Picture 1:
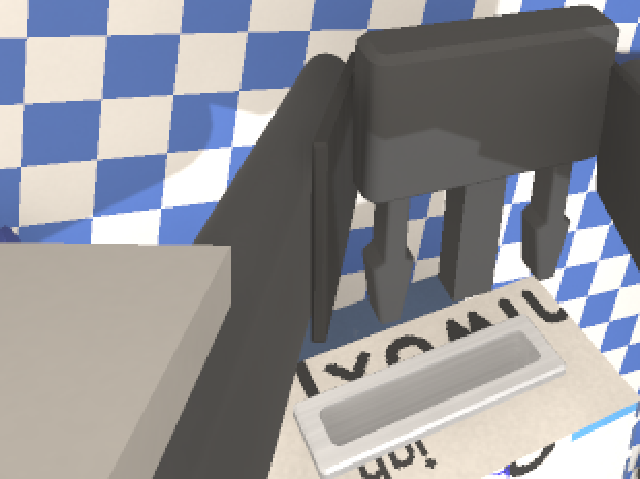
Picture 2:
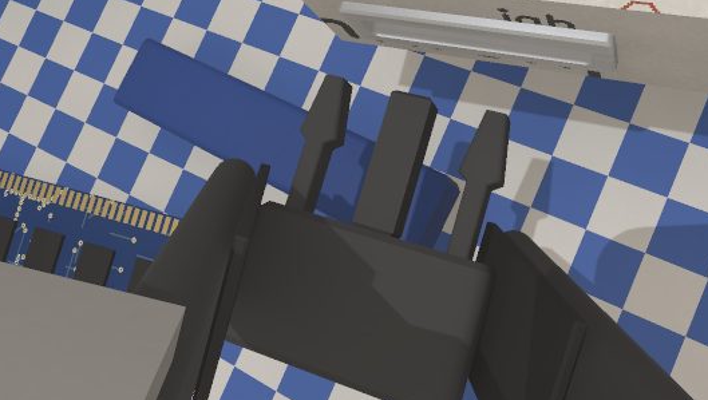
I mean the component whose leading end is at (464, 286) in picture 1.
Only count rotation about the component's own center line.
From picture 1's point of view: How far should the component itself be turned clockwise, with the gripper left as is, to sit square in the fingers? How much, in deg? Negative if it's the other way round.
24
